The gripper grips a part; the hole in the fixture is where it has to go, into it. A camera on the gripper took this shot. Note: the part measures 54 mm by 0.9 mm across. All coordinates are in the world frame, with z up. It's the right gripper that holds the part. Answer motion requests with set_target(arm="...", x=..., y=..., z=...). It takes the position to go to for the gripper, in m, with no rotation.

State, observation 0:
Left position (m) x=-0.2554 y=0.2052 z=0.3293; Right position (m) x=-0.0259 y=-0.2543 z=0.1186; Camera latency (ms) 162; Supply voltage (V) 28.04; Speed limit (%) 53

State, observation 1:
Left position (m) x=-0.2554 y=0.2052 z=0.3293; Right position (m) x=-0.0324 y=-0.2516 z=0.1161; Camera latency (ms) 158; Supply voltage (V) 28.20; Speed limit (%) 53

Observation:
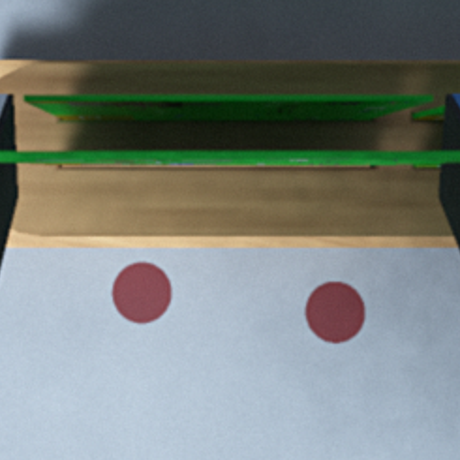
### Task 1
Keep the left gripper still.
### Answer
set_target(arm="left", x=-0.2554, y=0.2052, z=0.3293)
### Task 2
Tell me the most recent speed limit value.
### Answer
53%
